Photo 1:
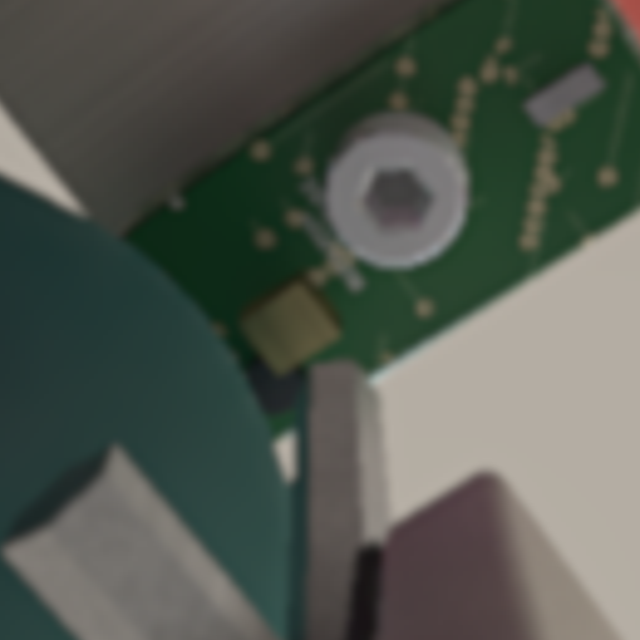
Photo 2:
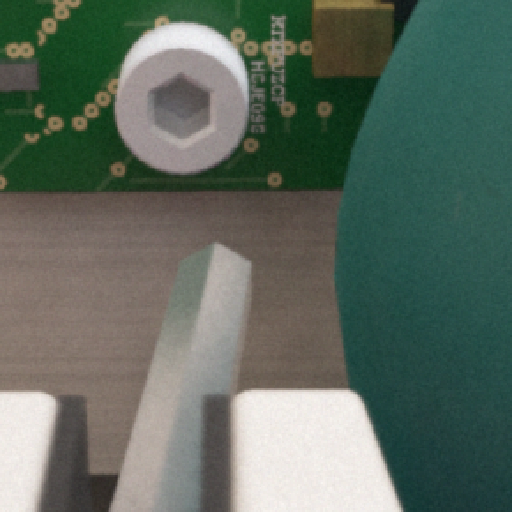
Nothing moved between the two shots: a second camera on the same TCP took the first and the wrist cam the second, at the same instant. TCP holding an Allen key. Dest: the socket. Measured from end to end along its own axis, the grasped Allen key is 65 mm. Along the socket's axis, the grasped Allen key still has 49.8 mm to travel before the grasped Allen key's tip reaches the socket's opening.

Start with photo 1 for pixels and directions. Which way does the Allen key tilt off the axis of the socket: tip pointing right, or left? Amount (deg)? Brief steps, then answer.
Tip at [337, 396]
30 mm back along its center line: [341, 553]
If it were straight, that would be at [307, 565]
The difference has a component of 31.5 px right
At about 15.53 px/mm, that's 31.5 / 15.53 = 2.0 mm
Its tail end leans asin(2.0 / 30) = 4° that way, so its tip points left
Final answer: left, 4°

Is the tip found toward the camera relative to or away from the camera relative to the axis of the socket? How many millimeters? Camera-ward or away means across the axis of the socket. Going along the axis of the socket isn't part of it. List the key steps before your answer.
Photo 1: tip at [337, 396], socket at [394, 198]
Photo 2: tip at [216, 278], socket at [181, 111]
Let g be the gap along the axis, d the offset away from photo 1's camera, and s the offset to the right in photo 1
s ≈ -2.3 mm
In photo 1 it looks 16.2 mm out along the axis: 0.26 g + 0.97 d + 0.02 s = 16.2
In photo 2 it looks 13.5 mm out along the axis: 0.3 g - 0.75 d - 0.59 s = 13.5
Solving: g = 49.3 mm, d = 3.5 mm
Final answer: away, 3.5 mm

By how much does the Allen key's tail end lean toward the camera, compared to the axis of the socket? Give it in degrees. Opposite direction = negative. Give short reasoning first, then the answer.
Tip at [337, 396]
30 mm back along its center line: [341, 553]
If it were straight, that would be at [307, 565]
The difference has a component of 17.0 px toward the camera
At about 13.84 px/mm, that's 17.0 / 13.84 = 1.2 mm
Its tail end leans asin(1.2 / 30) = 2° that way, so its tip points away from the camera
Final answer: 2

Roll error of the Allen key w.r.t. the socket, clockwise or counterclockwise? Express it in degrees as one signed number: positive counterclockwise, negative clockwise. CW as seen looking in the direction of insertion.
0

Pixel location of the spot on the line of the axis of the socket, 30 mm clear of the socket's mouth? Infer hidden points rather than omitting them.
[382, 283]

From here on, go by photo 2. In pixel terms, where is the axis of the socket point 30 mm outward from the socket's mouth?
[174, 207]

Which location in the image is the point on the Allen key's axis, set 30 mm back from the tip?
[179, 443]

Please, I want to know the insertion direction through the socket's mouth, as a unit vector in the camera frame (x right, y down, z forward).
[0.01, -0.49, 0.87]

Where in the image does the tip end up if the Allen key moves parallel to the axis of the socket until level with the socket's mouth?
[219, 102]

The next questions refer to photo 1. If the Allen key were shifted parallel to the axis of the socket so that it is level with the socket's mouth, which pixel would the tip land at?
[368, 227]

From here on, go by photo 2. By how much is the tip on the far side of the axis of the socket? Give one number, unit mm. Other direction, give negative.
-1.2
